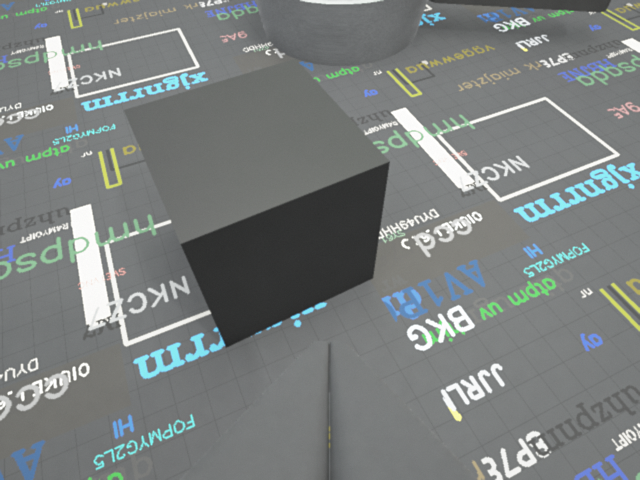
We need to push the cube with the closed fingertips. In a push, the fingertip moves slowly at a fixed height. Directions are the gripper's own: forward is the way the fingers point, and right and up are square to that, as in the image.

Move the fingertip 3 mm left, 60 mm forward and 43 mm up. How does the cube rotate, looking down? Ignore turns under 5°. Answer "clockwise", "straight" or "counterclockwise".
counterclockwise

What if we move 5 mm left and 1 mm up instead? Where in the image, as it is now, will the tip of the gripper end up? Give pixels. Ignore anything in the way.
(309, 356)

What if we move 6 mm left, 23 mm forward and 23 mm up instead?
(305, 234)

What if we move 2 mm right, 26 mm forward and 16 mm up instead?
(336, 258)
